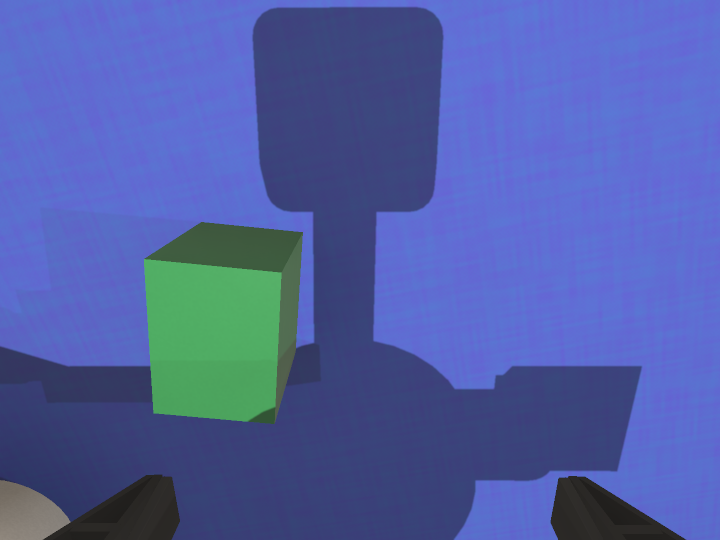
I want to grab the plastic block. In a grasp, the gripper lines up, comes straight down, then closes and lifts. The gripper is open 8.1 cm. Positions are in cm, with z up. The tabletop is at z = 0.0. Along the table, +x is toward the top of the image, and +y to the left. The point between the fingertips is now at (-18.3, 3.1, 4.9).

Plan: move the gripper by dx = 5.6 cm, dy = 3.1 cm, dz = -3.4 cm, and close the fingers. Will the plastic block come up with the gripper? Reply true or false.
false
